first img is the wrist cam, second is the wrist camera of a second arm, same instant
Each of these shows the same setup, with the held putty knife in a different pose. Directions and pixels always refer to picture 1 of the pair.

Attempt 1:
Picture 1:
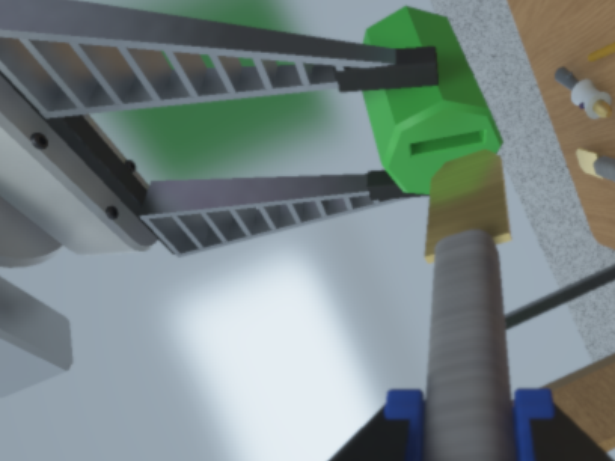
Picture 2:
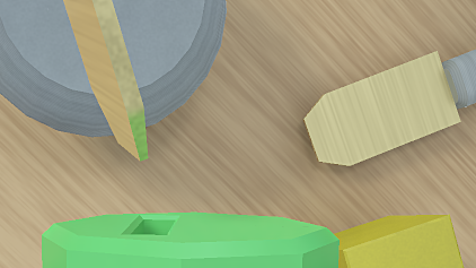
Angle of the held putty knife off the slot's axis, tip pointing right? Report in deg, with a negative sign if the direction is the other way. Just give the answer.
11
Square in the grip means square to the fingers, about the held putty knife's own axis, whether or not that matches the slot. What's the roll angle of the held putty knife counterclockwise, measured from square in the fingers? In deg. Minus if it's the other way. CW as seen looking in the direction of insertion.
19
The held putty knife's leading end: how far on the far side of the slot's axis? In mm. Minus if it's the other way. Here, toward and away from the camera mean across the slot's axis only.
-2
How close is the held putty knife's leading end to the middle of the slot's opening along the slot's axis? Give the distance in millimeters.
10 mm

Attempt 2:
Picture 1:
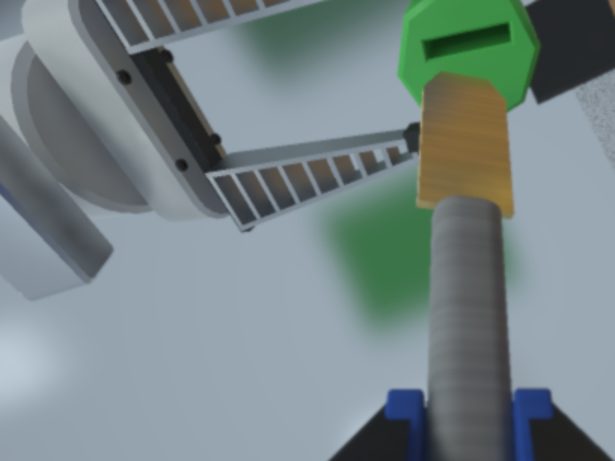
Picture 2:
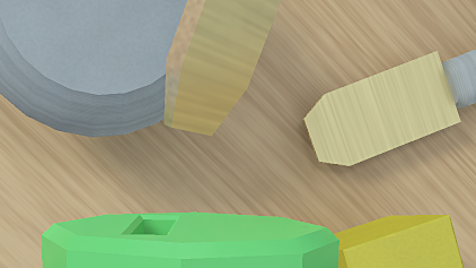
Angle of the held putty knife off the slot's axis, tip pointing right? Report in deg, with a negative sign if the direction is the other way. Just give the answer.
-1
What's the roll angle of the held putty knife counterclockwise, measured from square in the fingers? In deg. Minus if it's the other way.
-14
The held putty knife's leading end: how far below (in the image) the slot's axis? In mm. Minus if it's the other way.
5
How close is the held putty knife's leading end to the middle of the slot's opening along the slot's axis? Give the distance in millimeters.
13 mm

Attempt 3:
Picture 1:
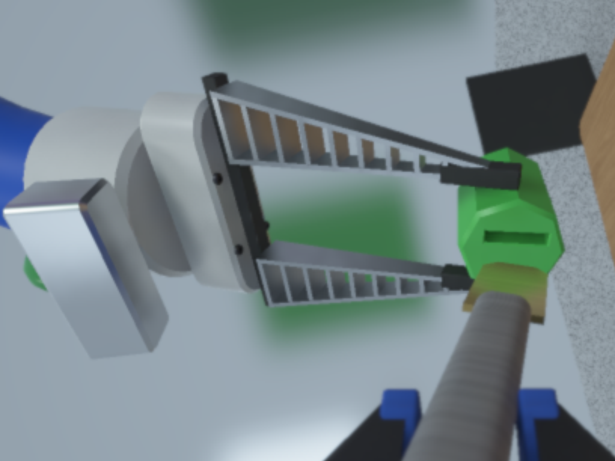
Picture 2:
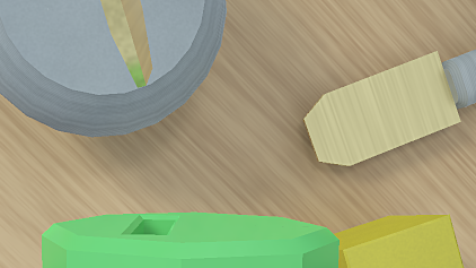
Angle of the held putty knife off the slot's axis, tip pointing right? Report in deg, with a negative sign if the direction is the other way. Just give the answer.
7
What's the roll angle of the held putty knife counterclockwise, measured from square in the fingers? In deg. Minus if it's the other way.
-7
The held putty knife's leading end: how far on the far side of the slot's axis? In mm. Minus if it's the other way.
-1
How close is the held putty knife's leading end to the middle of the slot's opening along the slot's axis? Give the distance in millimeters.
20 mm

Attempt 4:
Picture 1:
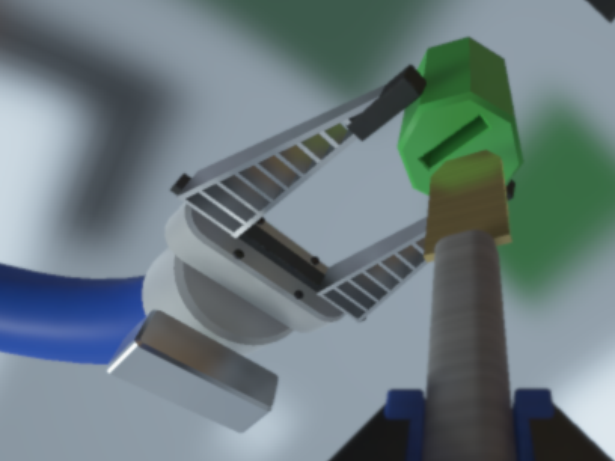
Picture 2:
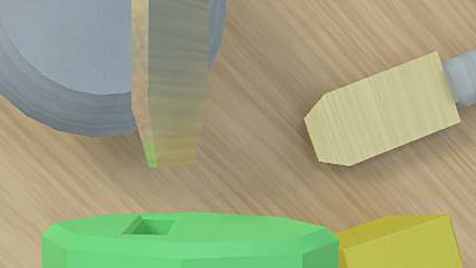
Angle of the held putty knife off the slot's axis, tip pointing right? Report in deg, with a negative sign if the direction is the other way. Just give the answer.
0
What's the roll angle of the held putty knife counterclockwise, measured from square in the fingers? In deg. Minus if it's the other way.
17
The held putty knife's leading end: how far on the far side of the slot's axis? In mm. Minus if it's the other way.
0
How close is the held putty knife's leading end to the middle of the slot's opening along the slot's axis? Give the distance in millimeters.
8 mm

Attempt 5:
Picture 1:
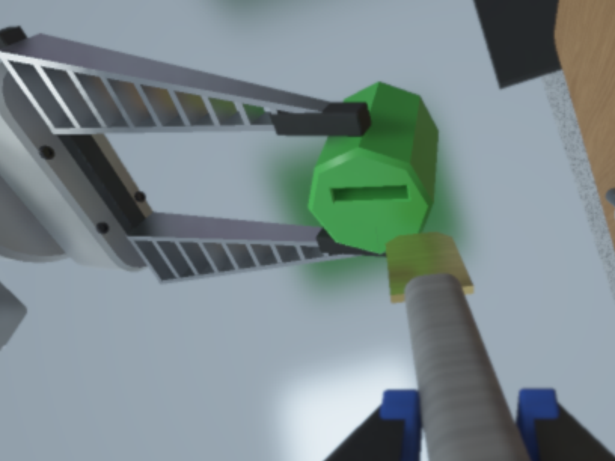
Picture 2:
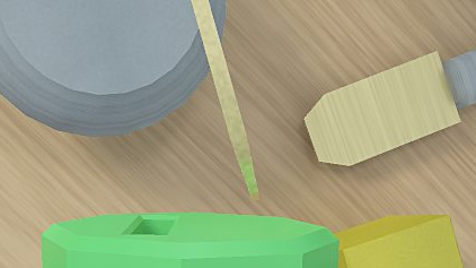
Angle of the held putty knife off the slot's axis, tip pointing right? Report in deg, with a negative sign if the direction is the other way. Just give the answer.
-6
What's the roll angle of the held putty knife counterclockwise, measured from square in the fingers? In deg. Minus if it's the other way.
2
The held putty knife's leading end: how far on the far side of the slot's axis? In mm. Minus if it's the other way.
10
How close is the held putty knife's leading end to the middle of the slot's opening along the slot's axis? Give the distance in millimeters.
3 mm
